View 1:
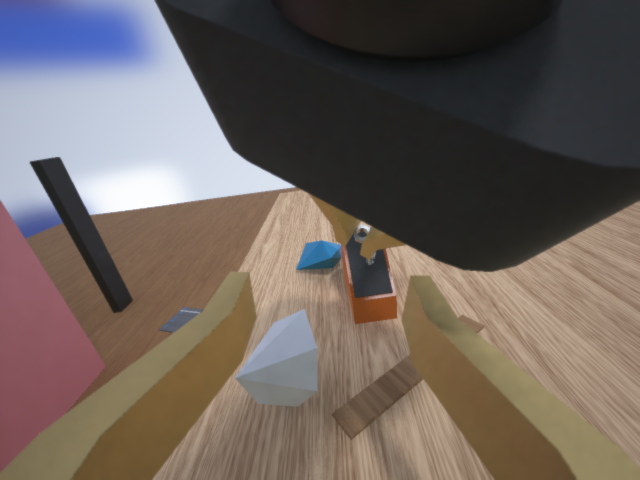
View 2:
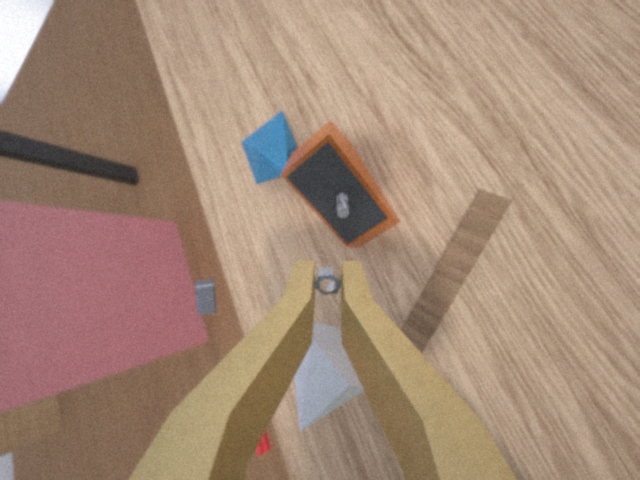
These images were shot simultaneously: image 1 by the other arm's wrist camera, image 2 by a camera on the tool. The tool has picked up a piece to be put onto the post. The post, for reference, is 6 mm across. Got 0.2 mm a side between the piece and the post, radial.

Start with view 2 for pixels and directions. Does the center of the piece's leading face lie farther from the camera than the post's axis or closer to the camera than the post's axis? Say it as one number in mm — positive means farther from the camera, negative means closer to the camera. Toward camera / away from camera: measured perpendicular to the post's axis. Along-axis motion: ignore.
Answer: 7.6

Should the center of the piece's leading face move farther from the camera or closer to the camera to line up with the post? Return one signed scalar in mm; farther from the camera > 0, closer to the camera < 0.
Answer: -7.6

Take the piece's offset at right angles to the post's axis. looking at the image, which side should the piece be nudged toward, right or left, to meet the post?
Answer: right

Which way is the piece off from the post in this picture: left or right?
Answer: left

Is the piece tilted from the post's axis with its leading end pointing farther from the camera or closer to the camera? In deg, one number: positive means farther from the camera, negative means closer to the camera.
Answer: 0

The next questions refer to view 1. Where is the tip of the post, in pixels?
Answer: [371, 253]

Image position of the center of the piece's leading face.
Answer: [362, 236]

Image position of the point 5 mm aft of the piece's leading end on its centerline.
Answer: [362, 232]

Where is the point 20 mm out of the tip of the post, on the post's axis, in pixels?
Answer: [374, 243]

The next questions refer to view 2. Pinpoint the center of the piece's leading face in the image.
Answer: [328, 276]

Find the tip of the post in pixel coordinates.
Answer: [343, 212]

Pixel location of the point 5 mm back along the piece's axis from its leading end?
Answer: [327, 285]

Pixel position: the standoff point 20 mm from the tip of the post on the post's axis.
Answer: [344, 233]

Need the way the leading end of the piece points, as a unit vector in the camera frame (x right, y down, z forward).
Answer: [0.05, -0.52, 0.85]

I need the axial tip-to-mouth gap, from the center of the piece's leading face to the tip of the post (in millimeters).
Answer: 40.0 mm

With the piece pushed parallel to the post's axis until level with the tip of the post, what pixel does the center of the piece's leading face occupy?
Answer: [329, 226]

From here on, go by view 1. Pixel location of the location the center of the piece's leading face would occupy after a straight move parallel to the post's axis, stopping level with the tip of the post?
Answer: [359, 257]
